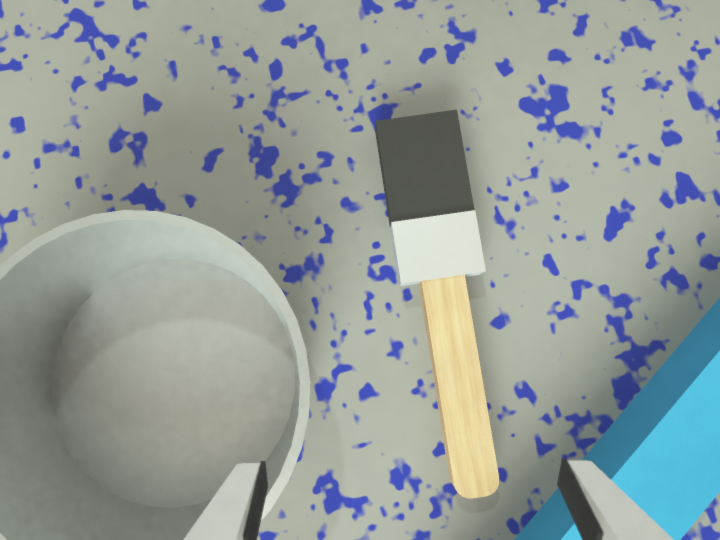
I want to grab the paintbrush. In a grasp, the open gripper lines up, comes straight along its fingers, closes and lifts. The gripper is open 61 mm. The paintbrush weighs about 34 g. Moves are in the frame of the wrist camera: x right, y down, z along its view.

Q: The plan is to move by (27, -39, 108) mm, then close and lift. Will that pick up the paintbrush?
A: Yes.

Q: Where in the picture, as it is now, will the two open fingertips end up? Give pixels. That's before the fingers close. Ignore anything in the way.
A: (378, 278) and (523, 277)
